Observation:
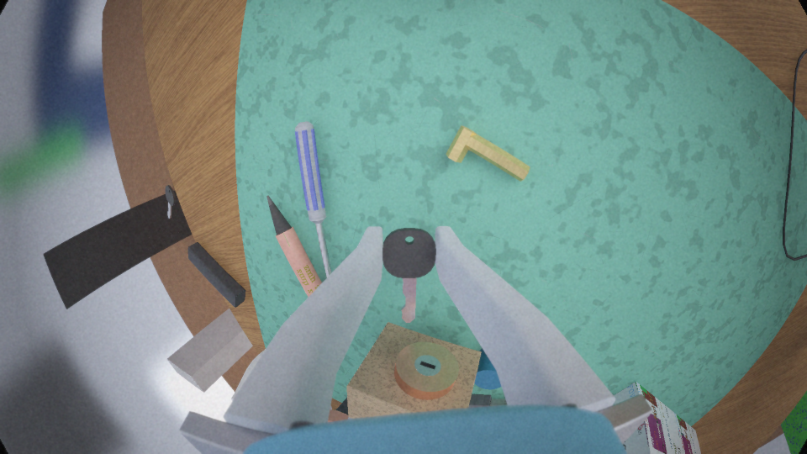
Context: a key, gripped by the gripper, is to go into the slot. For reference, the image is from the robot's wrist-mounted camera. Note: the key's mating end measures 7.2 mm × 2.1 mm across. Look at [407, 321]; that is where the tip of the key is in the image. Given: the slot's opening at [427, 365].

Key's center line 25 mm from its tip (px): [408, 281]
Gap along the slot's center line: 0.0082 m
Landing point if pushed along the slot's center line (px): [406, 331]
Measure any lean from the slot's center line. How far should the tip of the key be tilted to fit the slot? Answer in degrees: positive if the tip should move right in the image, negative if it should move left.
-7°
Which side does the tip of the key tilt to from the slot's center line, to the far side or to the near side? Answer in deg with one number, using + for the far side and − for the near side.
-4
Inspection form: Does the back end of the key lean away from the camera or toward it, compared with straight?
The back end leans 4° away from the camera.
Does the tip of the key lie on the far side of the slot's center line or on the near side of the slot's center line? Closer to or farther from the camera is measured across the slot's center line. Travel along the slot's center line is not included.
Far side
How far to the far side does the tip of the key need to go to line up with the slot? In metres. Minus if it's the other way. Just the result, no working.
-0.0196
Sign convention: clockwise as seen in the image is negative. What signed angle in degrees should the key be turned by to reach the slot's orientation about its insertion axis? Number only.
-21
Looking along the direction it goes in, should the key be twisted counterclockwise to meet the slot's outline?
No.
